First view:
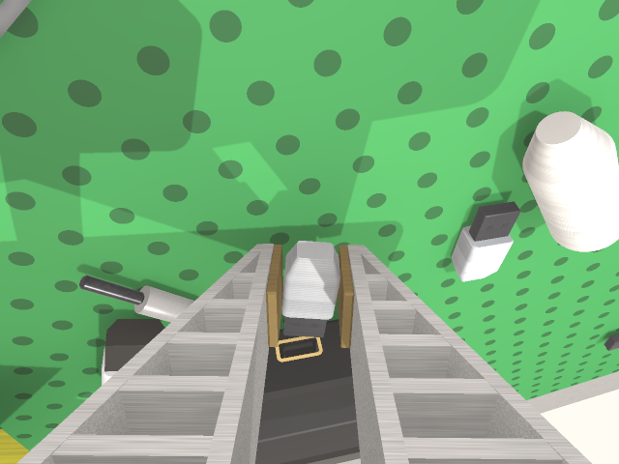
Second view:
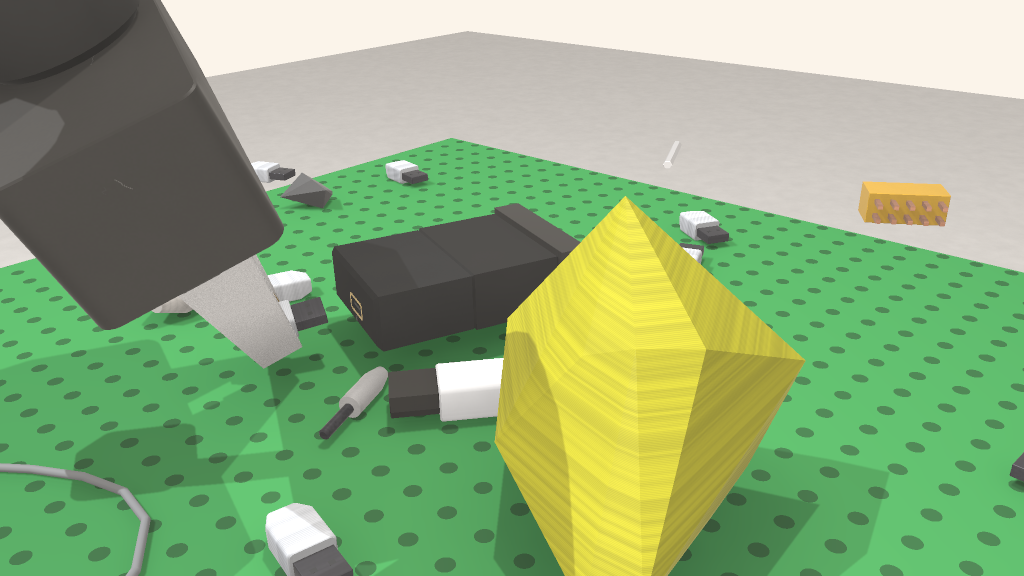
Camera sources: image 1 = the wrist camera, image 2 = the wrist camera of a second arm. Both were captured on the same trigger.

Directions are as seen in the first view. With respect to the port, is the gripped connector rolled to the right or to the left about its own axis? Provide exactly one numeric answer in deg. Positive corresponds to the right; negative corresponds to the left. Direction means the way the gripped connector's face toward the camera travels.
-12

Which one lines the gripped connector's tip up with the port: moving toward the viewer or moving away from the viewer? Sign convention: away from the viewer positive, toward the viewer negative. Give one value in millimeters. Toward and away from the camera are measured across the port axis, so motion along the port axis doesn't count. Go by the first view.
0

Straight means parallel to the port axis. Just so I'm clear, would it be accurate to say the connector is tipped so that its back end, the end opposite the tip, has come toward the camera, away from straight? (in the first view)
No

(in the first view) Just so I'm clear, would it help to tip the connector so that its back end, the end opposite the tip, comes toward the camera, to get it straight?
Yes

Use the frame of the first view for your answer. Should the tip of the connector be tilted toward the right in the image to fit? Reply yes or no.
yes

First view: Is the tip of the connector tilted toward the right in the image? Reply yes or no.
no

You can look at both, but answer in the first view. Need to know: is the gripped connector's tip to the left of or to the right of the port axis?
right

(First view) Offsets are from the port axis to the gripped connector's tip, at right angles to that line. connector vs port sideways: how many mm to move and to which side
2 mm, left

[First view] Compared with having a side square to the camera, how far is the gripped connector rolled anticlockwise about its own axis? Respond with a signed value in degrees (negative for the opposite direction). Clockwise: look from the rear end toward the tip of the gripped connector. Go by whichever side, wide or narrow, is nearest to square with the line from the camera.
6
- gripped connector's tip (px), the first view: (303, 330)
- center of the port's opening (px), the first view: (298, 347)
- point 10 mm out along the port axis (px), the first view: (298, 333)
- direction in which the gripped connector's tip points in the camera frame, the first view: [-0.10, 0.76, 0.64]
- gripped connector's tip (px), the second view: (324, 309)
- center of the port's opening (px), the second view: (356, 305)
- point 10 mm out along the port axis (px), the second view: (331, 311)
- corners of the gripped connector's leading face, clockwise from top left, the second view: (320, 296), (326, 314), (328, 322), (322, 304)
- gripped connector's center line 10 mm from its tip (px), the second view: (299, 316)
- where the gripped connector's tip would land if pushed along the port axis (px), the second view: (354, 302)
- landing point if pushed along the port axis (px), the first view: (303, 349)
